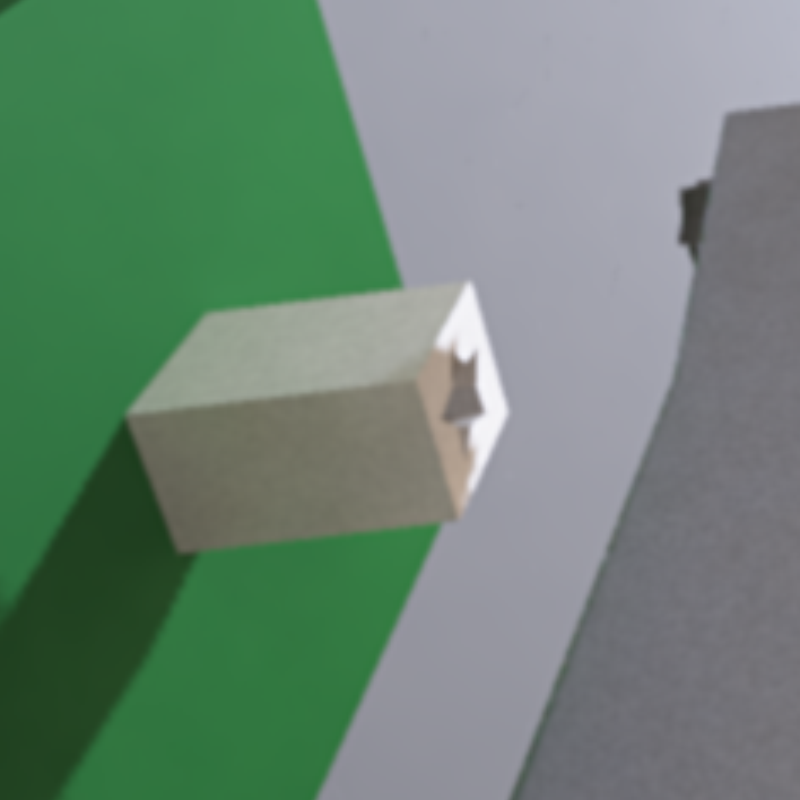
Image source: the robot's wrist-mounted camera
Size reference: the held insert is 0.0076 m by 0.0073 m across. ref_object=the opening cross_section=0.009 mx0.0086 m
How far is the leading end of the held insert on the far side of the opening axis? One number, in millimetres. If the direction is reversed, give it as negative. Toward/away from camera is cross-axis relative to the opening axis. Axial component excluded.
8.2

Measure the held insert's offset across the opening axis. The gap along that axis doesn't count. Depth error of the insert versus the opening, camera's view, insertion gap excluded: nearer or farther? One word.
farther

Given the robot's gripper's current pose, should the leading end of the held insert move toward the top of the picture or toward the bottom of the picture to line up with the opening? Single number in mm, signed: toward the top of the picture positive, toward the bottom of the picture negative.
-11.7

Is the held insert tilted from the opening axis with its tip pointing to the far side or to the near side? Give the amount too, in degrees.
5 deg to the far side

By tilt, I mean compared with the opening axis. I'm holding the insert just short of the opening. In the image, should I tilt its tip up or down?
Down

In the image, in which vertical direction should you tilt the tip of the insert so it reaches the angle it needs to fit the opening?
Down

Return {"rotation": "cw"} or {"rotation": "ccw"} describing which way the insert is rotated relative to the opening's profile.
{"rotation": "ccw"}

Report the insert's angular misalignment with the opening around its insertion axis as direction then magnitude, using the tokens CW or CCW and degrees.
CCW 13
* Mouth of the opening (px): (464, 397)
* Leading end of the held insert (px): (689, 221)
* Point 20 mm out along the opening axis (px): (714, 367)
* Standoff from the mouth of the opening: 16.6 mm
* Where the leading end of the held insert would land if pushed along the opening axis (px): (498, 245)
